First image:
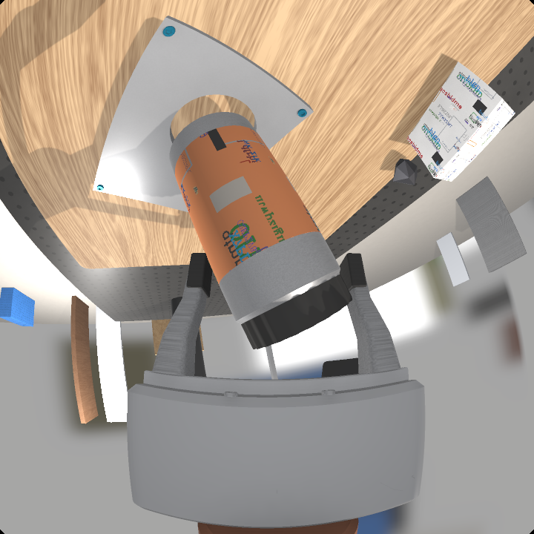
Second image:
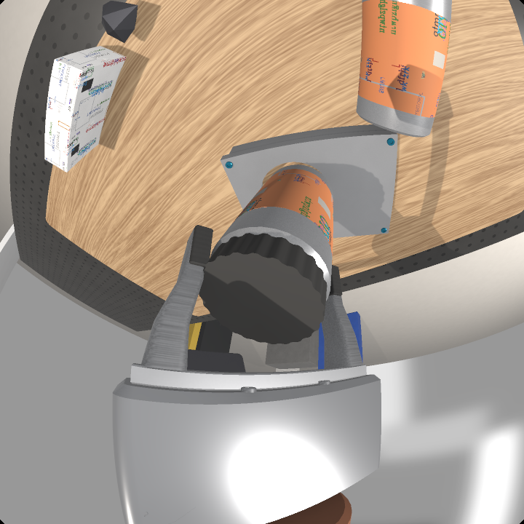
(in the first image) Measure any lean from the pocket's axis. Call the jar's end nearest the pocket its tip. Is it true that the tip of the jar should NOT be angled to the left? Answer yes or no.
yes
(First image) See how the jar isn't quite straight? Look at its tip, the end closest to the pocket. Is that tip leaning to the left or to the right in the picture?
Left
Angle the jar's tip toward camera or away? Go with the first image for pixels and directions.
away
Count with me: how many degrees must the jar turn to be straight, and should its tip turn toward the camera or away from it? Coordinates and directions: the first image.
6.2 degrees, away from the camera.
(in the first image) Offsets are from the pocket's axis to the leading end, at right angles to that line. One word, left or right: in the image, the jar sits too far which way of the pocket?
left
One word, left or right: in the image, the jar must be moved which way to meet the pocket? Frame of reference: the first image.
right
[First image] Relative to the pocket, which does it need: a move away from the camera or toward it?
toward
